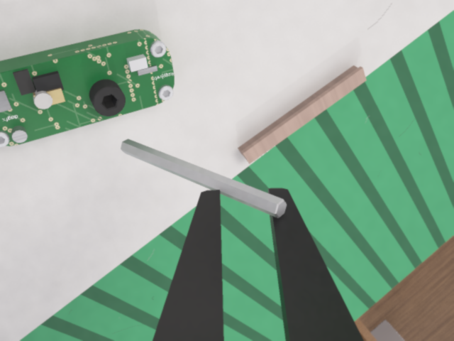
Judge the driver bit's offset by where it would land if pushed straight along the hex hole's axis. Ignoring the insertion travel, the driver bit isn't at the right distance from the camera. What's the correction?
Bring it closer to the camera.

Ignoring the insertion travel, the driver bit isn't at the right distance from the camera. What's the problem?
It's too far from the camera.

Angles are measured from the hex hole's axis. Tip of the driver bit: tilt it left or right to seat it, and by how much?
Right by 25°
